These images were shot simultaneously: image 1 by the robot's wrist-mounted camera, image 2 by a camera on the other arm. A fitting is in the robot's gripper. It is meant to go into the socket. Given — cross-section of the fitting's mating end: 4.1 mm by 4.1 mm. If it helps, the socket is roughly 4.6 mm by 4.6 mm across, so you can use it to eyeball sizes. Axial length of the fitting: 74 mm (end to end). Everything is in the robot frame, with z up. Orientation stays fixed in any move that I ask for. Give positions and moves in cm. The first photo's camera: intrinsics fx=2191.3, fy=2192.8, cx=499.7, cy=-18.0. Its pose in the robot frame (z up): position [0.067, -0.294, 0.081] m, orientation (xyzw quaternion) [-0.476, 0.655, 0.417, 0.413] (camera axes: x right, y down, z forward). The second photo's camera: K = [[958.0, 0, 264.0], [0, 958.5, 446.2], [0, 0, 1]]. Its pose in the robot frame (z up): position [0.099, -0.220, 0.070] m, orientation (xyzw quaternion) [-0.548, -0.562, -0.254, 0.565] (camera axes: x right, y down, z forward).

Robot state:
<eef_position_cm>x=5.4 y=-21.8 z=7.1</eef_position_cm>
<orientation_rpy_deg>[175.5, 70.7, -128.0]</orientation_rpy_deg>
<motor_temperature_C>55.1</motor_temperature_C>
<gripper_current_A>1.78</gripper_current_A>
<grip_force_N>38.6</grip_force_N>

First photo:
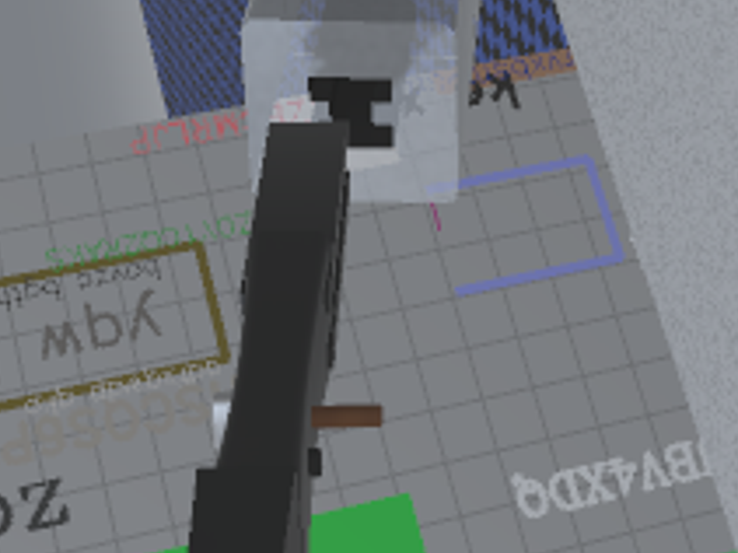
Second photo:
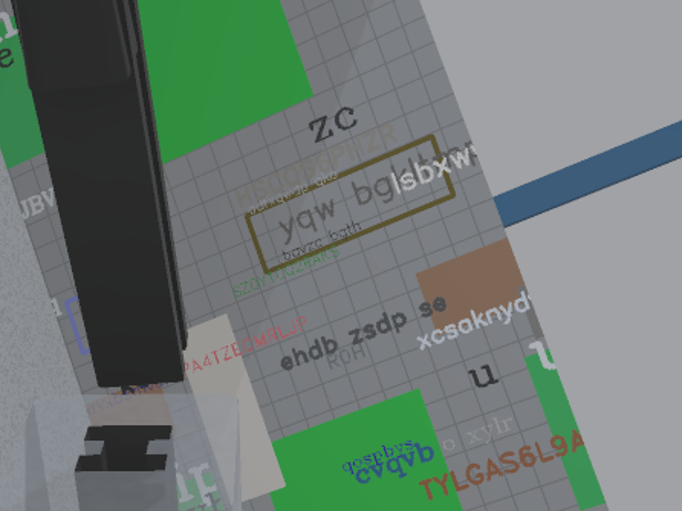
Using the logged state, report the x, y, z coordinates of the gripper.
x=5.4 y=-21.8 z=7.1

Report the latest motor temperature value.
55.1 C

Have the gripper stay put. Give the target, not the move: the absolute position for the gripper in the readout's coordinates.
x=5.4 y=-21.8 z=7.1
